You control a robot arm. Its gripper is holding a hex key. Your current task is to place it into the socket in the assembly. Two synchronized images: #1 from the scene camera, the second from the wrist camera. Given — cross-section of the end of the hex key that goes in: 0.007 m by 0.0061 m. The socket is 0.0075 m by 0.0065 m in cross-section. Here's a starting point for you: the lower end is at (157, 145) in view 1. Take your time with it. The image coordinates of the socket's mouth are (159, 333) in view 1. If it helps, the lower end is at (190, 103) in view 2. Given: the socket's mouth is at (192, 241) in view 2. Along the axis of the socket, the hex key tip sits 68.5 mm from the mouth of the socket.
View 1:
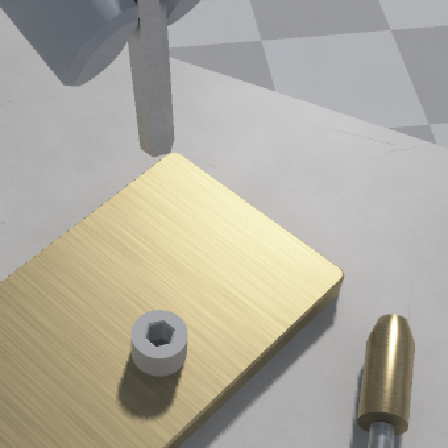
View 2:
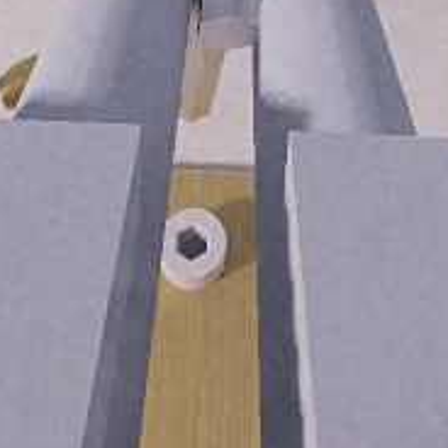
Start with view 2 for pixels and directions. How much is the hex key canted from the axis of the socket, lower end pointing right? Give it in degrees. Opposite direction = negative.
-6.2

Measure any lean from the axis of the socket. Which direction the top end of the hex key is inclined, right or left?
It is inclined to the right.

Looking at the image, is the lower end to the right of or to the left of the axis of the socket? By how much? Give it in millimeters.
0.3 mm left

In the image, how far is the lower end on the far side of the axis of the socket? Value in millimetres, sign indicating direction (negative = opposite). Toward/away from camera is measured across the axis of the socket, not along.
-1.6

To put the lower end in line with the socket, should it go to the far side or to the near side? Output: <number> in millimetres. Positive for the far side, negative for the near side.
1.6
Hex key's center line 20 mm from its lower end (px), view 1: (151, 72)
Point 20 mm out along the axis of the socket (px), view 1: (160, 290)
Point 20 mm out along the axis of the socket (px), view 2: (192, 208)
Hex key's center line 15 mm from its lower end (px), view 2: (201, 54)
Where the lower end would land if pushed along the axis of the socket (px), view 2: (191, 249)
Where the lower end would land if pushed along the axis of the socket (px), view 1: (155, 329)
